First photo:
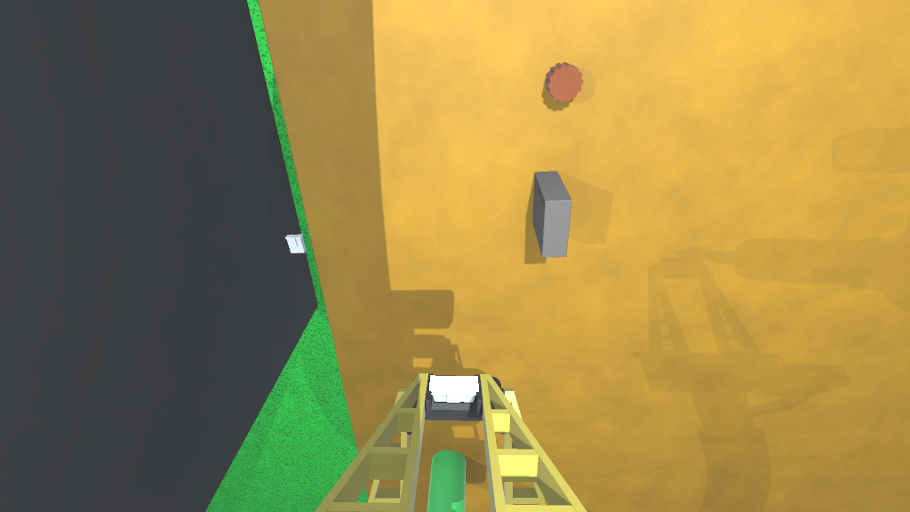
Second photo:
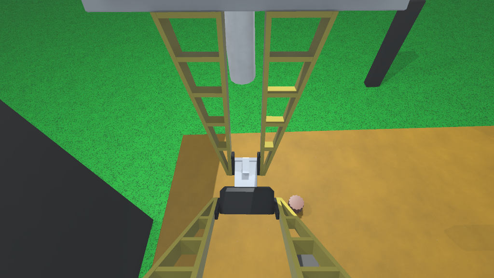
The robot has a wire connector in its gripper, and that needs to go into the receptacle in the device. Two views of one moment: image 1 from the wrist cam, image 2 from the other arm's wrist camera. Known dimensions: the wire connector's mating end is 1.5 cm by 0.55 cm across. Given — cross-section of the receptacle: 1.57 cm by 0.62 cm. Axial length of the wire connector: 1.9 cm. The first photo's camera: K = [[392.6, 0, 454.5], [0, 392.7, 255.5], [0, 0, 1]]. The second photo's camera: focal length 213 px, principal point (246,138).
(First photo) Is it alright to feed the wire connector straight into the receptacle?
Yes. It's lined up and straight, so slide it straight in.
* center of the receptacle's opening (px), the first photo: (453,394)
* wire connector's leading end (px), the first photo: (453,394)
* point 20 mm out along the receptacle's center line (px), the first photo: (454,384)
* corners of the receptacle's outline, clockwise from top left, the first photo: (433,385), (474,386), (474,403), (433,402)
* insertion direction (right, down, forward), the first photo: [0.00, 0.47, 0.88]
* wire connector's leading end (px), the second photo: (245,186)
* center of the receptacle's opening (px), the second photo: (245,187)
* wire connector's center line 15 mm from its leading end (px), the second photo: (245,164)
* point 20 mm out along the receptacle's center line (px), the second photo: (246,157)
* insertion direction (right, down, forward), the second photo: [-0.01, 0.99, -0.13]
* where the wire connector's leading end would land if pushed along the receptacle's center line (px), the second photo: (245,187)
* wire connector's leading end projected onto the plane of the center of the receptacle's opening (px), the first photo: (453,394)
